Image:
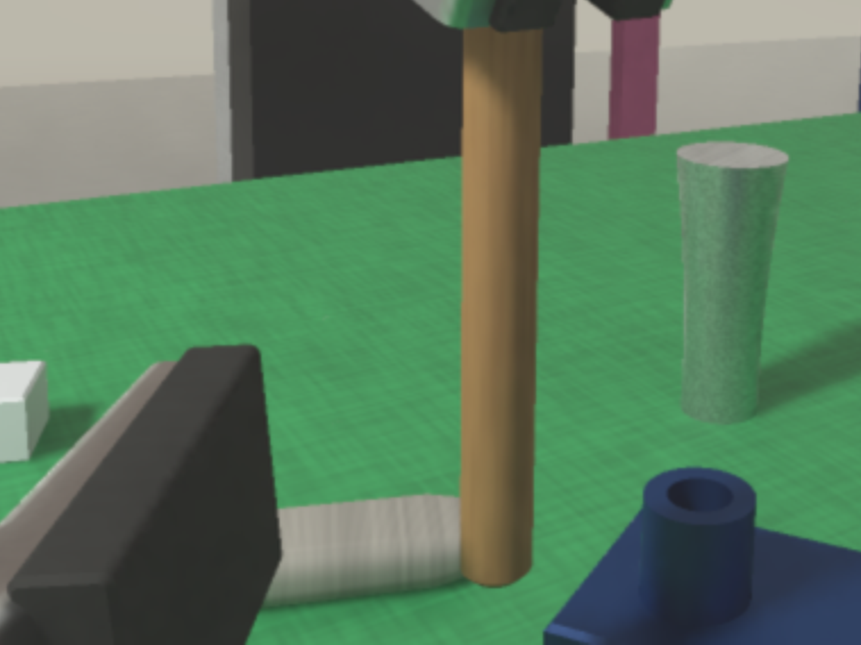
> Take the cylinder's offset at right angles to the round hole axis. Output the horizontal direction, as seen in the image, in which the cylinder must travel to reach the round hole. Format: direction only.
right

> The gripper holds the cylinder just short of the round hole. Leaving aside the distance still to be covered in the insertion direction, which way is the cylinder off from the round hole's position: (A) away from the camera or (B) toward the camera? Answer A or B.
B

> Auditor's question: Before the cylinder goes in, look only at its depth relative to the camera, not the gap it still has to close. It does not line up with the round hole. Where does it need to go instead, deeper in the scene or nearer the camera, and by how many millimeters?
Deeper in the scene, 20.3 mm

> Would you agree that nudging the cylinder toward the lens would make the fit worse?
Yes
